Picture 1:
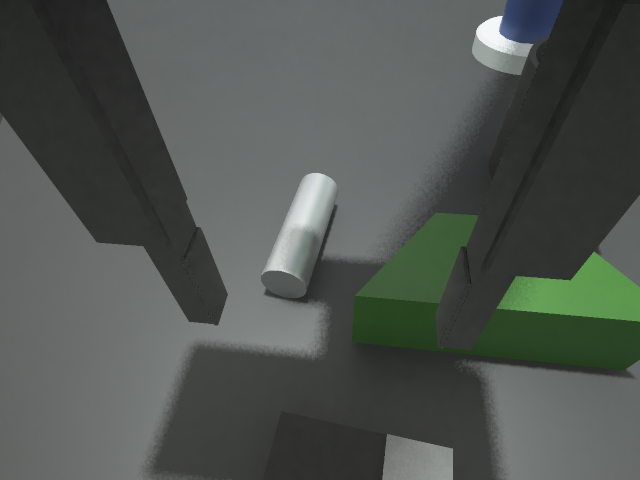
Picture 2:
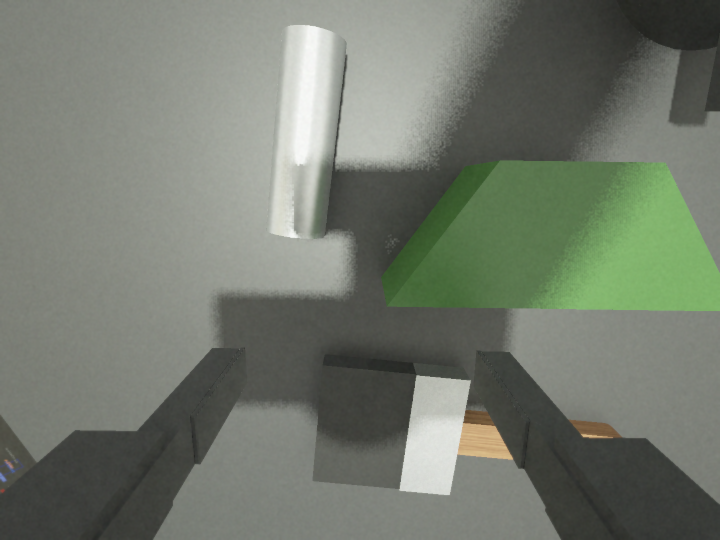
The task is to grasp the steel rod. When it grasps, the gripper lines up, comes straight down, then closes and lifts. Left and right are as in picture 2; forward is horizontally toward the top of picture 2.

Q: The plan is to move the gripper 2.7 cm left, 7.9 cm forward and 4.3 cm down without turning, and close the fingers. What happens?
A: It's held firmly, and lifts cleanly.

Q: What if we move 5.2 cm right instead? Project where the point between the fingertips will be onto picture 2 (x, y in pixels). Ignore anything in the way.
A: (509, 367)

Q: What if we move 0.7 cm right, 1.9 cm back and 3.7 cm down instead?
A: (376, 365)

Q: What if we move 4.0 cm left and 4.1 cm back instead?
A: (254, 466)

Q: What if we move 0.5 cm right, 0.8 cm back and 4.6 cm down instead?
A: (371, 336)

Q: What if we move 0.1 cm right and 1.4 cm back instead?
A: (363, 402)

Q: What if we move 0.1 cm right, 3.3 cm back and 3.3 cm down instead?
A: (363, 399)
